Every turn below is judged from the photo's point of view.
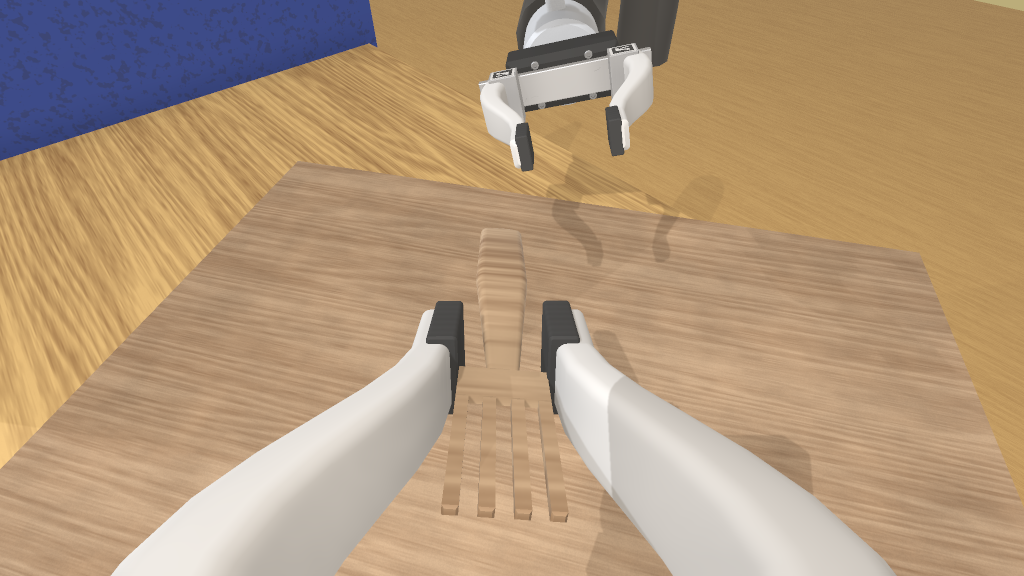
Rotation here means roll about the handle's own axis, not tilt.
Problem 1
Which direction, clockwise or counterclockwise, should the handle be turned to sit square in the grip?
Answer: counterclockwise
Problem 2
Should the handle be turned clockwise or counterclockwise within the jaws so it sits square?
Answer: counterclockwise
